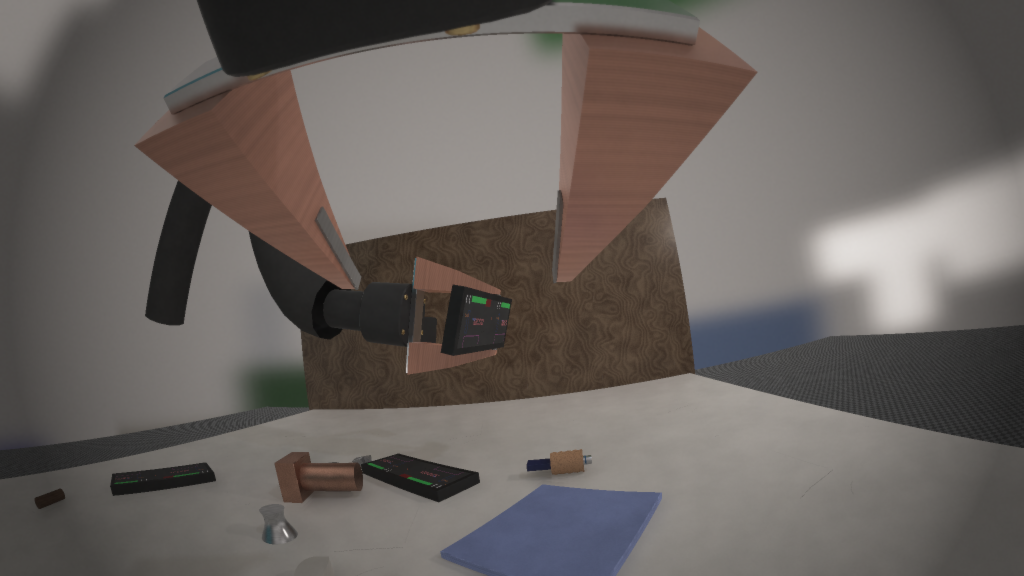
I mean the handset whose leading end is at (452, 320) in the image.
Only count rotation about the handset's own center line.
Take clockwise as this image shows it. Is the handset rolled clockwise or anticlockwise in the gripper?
clockwise
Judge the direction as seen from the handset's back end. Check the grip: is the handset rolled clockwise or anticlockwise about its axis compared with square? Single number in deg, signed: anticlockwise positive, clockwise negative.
7
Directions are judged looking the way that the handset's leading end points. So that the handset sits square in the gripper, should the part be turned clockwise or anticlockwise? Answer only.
clockwise
